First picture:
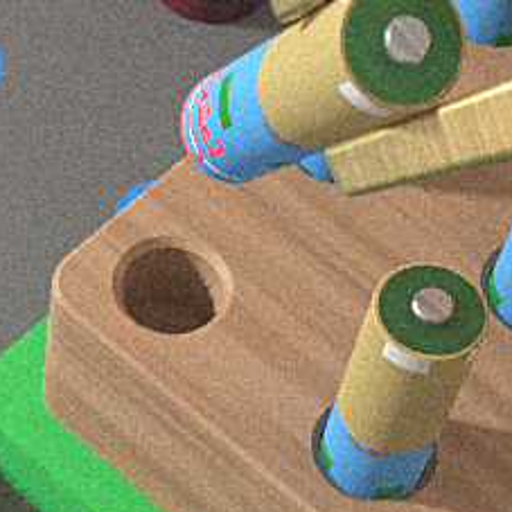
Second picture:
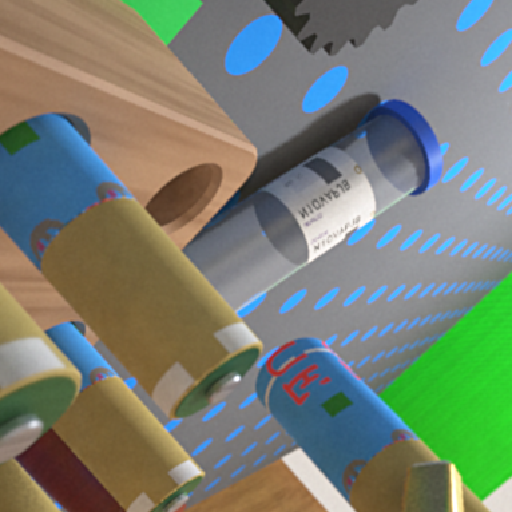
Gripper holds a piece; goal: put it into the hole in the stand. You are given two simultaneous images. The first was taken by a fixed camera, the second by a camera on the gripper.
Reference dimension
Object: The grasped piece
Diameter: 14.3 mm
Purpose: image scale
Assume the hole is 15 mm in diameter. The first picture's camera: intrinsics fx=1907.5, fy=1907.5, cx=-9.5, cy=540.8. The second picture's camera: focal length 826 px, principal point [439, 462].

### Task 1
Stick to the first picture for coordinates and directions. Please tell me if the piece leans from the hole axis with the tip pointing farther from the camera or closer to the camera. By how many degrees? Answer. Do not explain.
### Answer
Farther, 26°
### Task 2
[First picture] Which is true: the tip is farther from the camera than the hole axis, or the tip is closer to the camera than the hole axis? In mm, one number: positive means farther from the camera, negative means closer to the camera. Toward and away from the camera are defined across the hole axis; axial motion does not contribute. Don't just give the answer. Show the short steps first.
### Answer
The first picture: tip at [232, 127], hole at [172, 285]
The second picture: tip at [292, 372], hole at [180, 202]
Let g be the gap along the axis, d the offset away from the first picture's camera, and s the offset to the right in the first picture
s ≈ 3.8 mm
In the first picture it looks 21.0 mm out along the axis: 0.57 g + 0.82 d - 0.01 s = 21.0
In the second picture it looks 30.4 mm out along the axis: 0.92 g + 0.29 d - 0.25 s = 30.4
Solving: g = 33.3 mm, d = 2.5 mm
=> 2.5
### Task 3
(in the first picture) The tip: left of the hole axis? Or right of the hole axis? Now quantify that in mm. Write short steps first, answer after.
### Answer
Tip at [232, 127], hole at [172, 285]
Gap along the axis ≈ 33.0 mm
Pushed straight in, it lands at [201, 275]
Its miss has a component of 26.6 px right
Scale that way ≈ 7.01 px/mm
Offset = 26.6 / 7.01 = 3.8 mm
=> Right, 3.8 mm
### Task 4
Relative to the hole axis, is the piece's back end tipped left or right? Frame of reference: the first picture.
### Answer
Right
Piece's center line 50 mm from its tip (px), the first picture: [404, 41]
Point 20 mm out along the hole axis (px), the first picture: [188, 200]
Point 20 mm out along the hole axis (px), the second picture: [261, 294]
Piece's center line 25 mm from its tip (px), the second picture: [381, 468]
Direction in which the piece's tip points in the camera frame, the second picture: [-0.61, -0.62, 0.49]
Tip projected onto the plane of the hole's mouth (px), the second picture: [158, 219]
